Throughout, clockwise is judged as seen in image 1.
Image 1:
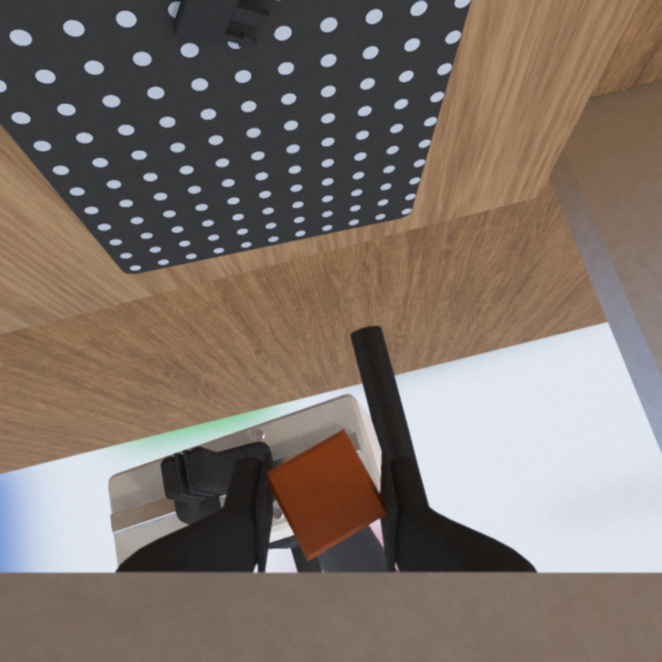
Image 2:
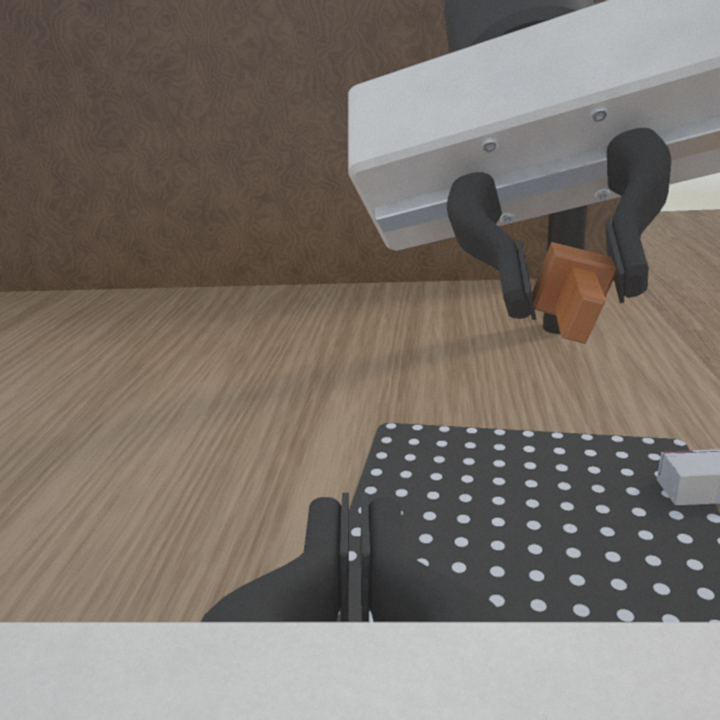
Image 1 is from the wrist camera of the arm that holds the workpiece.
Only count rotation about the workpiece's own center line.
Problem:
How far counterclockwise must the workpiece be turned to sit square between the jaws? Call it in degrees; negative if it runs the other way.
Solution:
-29
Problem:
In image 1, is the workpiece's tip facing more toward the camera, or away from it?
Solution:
away
